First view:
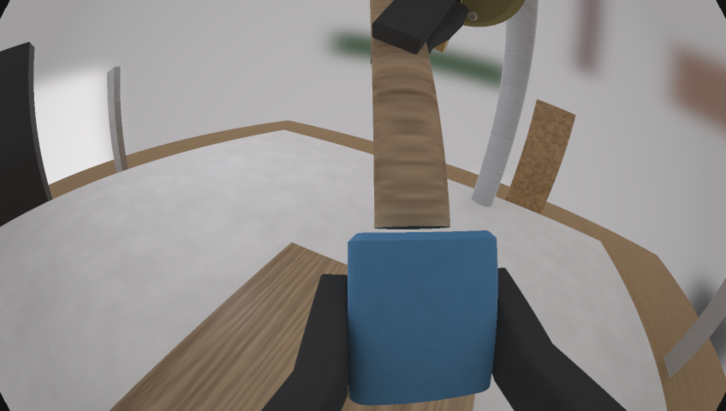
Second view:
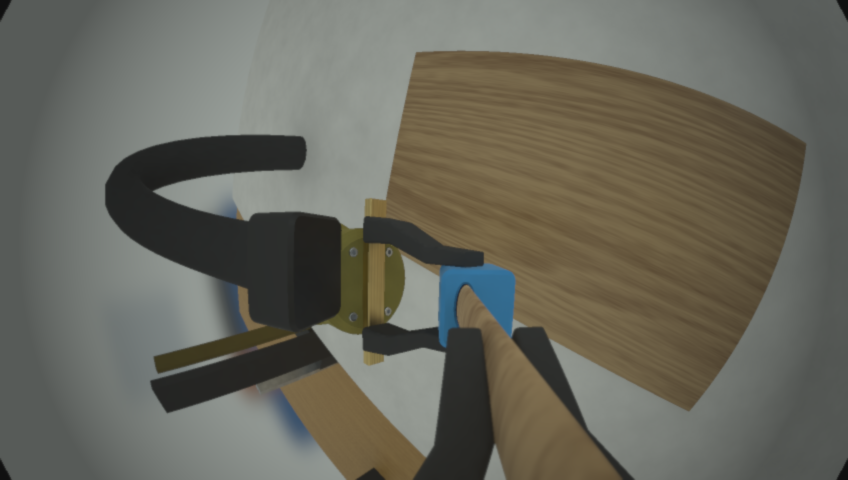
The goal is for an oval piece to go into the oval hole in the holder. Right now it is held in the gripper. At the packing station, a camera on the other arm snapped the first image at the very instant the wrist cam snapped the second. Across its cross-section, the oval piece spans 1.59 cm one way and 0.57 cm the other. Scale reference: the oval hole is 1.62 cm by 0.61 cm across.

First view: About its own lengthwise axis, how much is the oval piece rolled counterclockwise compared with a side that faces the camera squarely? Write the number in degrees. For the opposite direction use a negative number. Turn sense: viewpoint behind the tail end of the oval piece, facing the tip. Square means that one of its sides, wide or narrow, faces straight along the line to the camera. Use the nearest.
11
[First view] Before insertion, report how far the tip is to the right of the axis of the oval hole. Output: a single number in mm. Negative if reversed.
-0.1
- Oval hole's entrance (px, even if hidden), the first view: [413, 235]
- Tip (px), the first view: [413, 227]
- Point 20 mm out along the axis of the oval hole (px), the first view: [409, 143]
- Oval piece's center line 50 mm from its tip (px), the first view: [399, 45]
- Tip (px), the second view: [465, 308]
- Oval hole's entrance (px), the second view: [464, 307]
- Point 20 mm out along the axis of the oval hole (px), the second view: [472, 322]
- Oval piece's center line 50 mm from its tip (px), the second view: [494, 369]
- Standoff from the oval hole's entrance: 1.5 mm
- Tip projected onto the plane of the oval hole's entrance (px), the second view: [464, 307]
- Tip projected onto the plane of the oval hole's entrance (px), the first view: [413, 235]
